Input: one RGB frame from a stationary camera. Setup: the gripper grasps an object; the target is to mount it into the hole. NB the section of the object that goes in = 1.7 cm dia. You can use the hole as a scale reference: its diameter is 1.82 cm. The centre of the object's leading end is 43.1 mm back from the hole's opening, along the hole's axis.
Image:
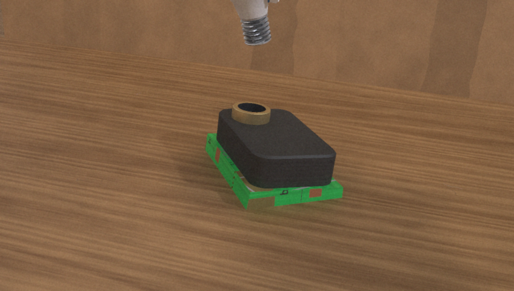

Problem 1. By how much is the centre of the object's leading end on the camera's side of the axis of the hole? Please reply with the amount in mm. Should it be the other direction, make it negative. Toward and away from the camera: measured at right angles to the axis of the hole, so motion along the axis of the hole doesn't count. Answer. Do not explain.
2.7

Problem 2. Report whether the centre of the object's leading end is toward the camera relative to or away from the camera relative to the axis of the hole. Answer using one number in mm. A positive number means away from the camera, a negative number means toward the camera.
-2.7

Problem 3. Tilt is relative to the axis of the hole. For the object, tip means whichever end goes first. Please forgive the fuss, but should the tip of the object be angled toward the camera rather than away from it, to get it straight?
Yes
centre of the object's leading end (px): (258, 41)
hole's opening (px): (251, 107)
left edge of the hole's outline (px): (237, 105)
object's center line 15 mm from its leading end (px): (253, 17)
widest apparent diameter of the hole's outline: 29 px
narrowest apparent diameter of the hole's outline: 9 px
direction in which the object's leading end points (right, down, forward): [0.17, 0.85, 0.50]
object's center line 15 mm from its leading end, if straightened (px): (261, 16)
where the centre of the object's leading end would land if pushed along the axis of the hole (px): (249, 108)
